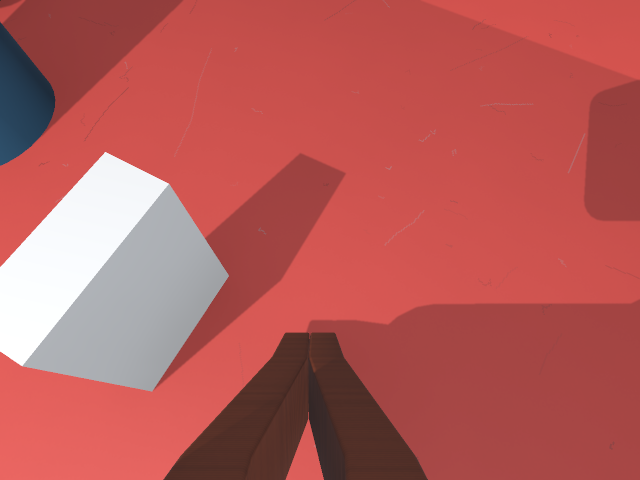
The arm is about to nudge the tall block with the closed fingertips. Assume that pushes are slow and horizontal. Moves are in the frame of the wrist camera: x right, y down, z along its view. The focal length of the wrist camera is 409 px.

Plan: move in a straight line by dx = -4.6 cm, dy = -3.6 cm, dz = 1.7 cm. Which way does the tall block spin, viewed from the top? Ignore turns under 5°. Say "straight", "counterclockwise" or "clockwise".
counterclockwise
